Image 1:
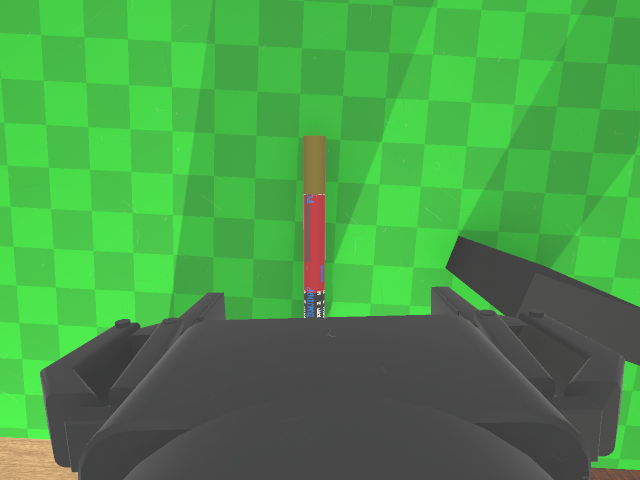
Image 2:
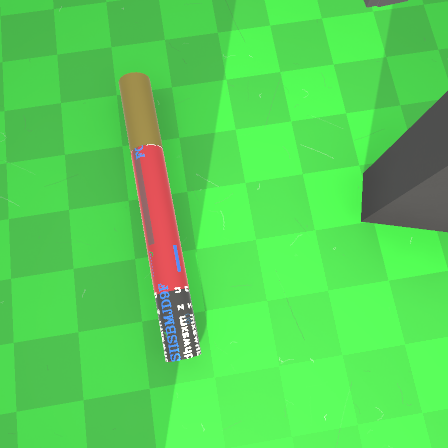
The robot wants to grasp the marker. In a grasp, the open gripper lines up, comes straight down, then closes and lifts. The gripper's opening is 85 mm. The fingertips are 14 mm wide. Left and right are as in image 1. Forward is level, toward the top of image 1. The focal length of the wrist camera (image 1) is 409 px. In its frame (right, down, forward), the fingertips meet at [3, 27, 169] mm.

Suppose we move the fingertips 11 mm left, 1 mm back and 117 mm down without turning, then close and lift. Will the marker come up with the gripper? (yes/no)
no
